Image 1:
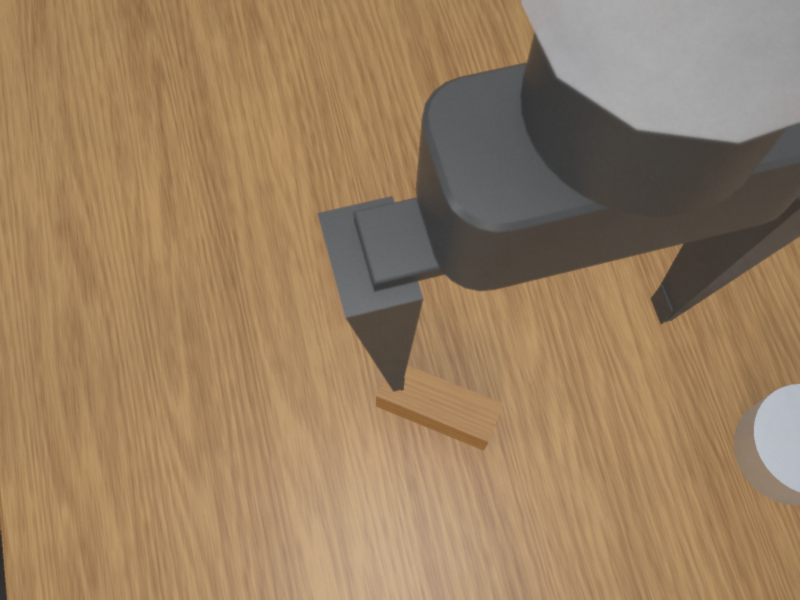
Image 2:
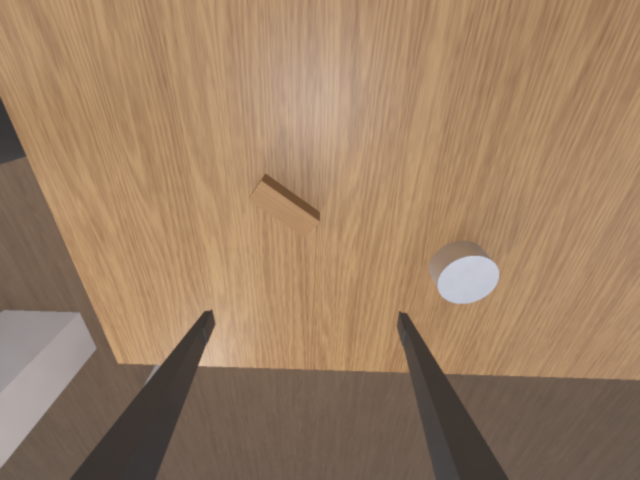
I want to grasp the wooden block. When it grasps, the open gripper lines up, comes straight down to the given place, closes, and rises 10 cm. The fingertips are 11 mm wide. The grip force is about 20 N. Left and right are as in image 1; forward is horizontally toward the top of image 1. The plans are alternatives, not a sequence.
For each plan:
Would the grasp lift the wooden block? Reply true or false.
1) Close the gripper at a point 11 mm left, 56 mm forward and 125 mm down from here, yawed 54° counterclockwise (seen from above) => false
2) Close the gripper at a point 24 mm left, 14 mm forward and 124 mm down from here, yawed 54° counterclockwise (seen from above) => true
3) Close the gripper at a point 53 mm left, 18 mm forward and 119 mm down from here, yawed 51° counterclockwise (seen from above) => true
